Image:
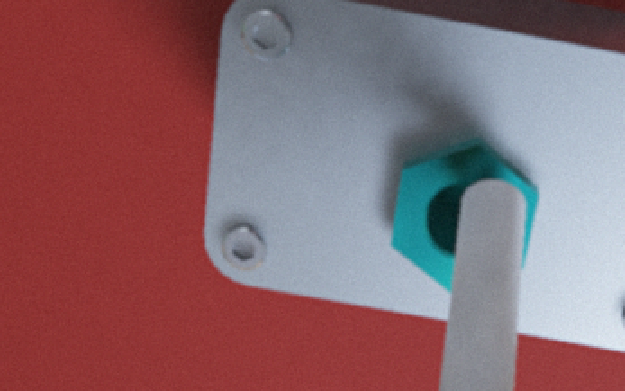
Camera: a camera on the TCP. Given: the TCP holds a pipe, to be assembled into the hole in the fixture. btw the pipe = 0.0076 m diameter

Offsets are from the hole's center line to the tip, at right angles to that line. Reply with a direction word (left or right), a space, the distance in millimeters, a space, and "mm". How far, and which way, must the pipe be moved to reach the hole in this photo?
left 3.6 mm

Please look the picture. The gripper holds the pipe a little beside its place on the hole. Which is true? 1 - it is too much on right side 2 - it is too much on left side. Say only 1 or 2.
1

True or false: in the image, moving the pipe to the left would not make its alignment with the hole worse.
True

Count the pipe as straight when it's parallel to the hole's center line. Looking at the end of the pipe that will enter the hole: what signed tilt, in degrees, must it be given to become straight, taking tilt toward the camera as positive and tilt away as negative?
-24°

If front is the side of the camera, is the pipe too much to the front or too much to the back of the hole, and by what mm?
Too much to the front, 3.9 mm.

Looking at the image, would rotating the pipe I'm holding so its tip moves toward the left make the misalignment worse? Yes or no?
No

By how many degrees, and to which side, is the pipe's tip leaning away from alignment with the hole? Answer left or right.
3 degrees, right

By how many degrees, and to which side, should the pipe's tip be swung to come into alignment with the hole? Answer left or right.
3 degrees, left
